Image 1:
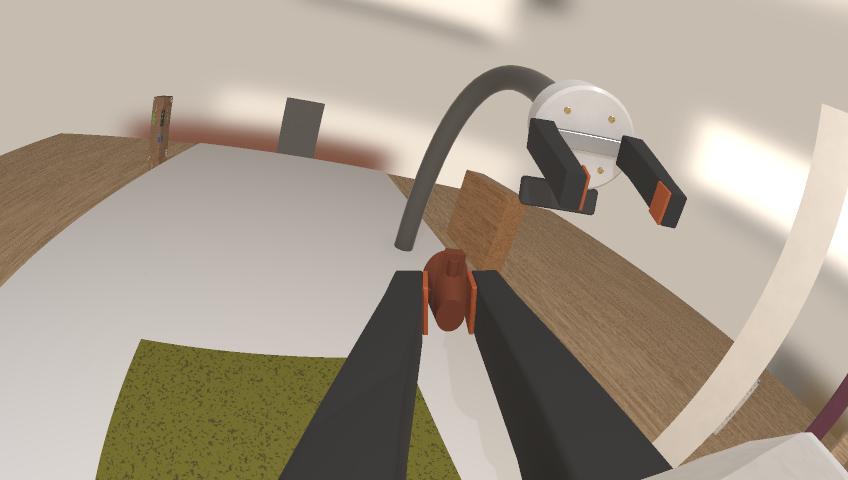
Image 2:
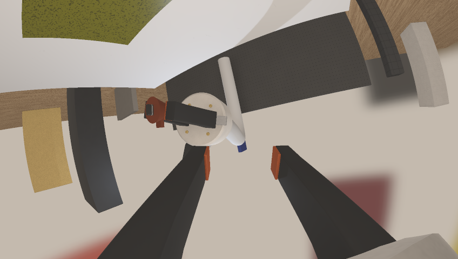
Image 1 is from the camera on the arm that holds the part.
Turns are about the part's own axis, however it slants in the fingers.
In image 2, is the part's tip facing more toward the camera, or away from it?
Toward
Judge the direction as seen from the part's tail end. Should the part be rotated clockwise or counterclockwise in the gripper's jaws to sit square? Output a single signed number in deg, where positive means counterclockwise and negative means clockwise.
7
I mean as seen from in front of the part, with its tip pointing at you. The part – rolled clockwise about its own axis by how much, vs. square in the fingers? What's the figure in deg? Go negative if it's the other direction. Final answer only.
-7
